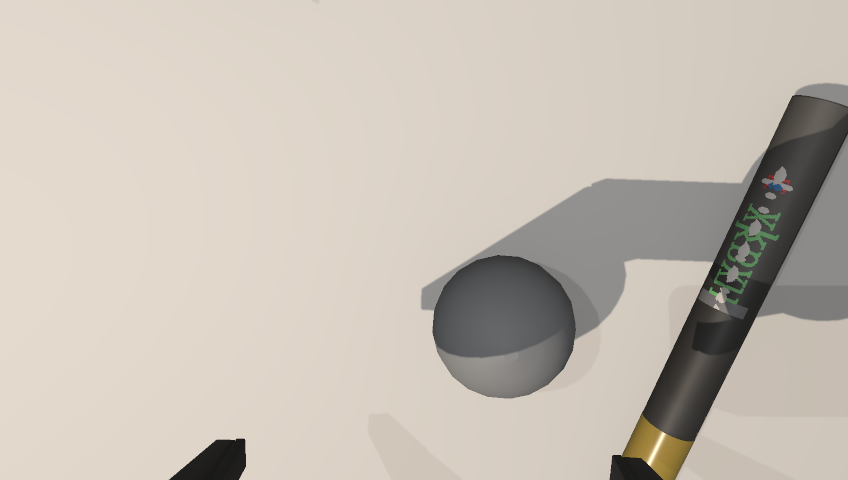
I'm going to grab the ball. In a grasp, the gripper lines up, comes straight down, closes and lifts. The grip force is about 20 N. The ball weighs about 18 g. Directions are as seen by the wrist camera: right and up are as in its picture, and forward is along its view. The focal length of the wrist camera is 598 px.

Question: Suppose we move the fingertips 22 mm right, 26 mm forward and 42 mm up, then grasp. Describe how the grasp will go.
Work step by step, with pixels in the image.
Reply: Open fingertips: (361, 255) and (665, 267)
Their height above the table: 23 mm
Way in: clear.
The fingers overlap it by 6 mm from their tips.
They only catch its edge, so the first finger pushes it aside.
Answer: A finger catches its edge, and pushes it aside.

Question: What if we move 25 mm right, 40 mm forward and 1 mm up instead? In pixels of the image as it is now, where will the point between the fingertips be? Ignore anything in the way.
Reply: (514, 404)
